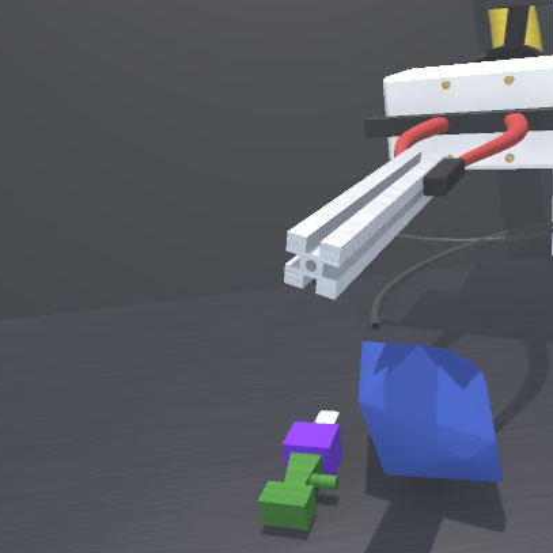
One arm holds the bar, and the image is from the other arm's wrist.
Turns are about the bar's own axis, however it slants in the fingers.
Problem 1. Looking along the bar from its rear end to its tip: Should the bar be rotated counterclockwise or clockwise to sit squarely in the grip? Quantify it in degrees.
clockwise, 14°
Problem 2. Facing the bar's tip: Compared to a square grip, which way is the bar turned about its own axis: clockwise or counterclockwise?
clockwise
